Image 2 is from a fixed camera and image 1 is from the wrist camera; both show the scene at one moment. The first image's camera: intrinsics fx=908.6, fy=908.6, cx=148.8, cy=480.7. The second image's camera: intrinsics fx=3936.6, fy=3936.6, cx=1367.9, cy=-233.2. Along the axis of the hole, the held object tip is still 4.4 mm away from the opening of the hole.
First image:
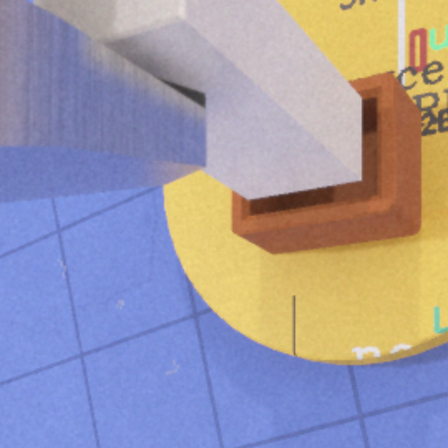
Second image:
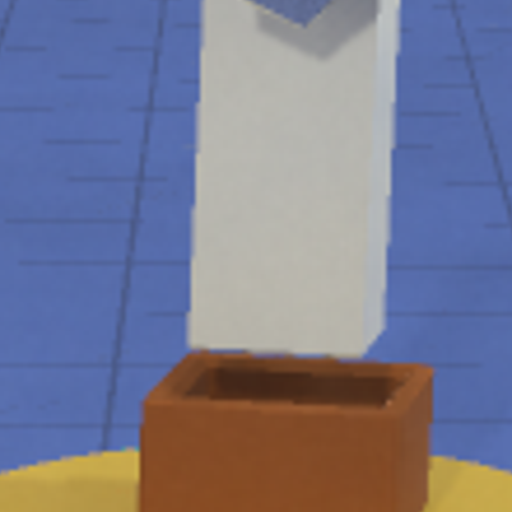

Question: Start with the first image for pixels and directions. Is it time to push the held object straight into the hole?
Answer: Yes. It's lined up and straight, so guide it straight in.
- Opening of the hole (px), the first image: [308, 156]
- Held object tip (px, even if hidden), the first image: [304, 151]
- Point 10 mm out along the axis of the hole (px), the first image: [285, 136]
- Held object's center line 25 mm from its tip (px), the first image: [237, 95]
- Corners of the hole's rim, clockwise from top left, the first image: [247, 122], [375, 94], [375, 193], [247, 214]
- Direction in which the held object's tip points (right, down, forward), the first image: [0.51, 0.00, 0.86]
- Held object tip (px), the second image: [287, 341]
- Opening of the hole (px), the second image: [291, 381]
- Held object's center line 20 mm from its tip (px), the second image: [295, 168]
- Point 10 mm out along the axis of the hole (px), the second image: [295, 295]
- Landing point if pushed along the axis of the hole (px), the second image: [285, 379]
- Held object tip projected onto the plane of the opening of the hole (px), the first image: [313, 159]

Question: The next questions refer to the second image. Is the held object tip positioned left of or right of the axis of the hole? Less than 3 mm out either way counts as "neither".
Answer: neither

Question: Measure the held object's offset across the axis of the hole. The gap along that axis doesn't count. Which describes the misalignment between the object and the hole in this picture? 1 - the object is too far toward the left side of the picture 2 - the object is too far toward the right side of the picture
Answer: 1
